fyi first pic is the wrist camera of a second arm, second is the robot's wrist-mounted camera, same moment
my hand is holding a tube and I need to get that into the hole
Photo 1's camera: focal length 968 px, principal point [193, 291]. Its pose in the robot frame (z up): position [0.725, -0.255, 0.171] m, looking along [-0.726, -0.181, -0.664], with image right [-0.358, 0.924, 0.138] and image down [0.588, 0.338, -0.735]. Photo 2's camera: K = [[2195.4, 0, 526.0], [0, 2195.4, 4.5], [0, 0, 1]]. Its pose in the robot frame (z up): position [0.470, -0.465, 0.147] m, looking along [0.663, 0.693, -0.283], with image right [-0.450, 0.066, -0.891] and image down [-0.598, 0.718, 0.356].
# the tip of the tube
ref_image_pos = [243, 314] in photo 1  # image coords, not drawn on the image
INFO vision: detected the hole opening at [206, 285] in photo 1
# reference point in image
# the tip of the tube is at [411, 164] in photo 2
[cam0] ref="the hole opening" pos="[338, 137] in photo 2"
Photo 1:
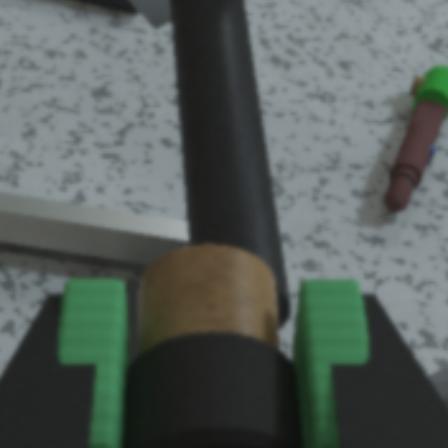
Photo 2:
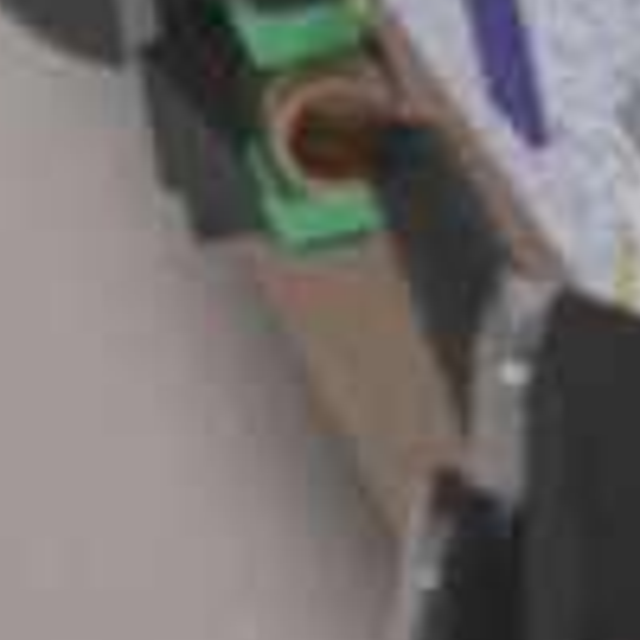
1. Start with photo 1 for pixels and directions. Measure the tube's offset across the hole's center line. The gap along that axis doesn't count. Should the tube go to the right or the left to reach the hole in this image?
The left
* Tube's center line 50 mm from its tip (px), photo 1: [212, 46]
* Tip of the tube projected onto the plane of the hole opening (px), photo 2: [409, 159]
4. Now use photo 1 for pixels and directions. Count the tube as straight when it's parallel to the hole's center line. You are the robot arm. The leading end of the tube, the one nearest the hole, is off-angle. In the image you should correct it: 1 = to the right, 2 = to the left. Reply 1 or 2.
2
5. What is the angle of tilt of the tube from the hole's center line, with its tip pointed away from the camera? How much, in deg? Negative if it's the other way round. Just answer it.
-1
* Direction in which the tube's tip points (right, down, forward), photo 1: [0.06, 0.80, -0.60]
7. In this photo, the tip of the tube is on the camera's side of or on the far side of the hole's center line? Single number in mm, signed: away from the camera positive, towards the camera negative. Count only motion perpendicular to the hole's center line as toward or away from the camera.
8.3
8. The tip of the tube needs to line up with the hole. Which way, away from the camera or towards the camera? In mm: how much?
Towards, 8.3 mm
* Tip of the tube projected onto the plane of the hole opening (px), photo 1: [243, 324]
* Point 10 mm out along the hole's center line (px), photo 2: [348, 169]
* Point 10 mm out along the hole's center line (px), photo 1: [204, 217]
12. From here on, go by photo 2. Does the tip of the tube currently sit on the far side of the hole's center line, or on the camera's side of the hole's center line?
Far side
